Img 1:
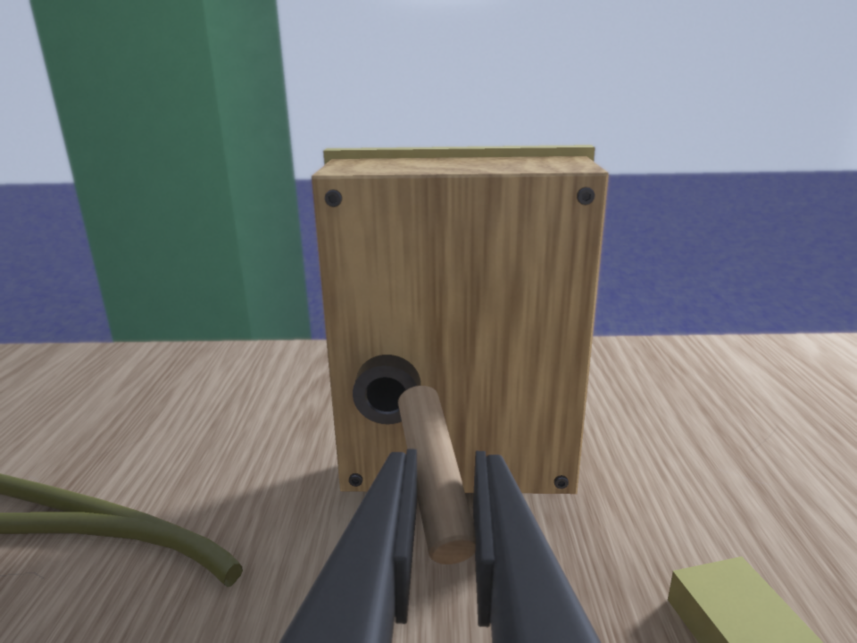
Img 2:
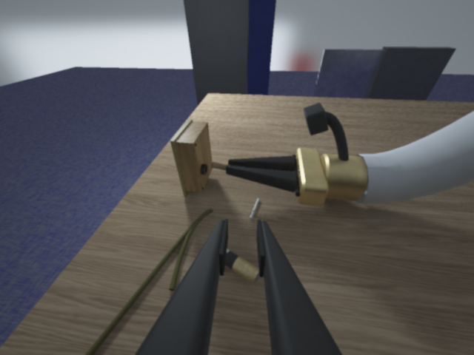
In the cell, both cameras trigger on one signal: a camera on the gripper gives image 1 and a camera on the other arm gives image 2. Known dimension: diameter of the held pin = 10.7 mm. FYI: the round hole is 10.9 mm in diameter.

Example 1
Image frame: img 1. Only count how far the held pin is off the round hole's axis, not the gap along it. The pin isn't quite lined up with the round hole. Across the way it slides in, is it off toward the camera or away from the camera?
toward
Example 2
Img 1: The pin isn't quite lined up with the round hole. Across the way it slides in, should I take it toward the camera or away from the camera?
away
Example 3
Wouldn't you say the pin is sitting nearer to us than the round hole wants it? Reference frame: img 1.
Yes
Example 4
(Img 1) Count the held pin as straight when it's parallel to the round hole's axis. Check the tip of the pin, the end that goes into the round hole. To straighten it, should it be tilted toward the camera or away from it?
Away from it
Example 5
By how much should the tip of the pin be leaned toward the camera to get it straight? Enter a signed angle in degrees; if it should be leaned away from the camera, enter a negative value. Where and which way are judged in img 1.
-14°
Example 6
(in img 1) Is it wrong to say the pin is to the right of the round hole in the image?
No
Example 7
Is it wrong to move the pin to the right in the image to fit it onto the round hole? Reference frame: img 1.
Yes
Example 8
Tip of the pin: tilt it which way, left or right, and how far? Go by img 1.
15° to the right
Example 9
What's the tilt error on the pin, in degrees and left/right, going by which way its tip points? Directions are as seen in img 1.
15° left
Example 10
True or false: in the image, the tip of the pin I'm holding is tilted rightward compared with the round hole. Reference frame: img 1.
False
